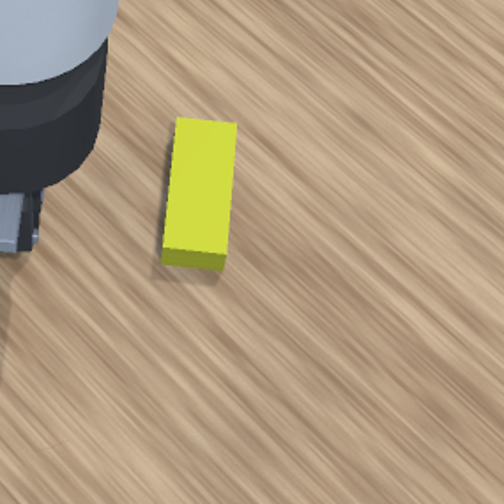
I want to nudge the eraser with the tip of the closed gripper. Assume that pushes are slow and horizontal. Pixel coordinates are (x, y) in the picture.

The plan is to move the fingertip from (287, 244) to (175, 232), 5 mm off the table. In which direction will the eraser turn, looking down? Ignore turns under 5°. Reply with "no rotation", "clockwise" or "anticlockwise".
clockwise

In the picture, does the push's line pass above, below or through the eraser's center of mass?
Below it

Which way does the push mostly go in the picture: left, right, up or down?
left
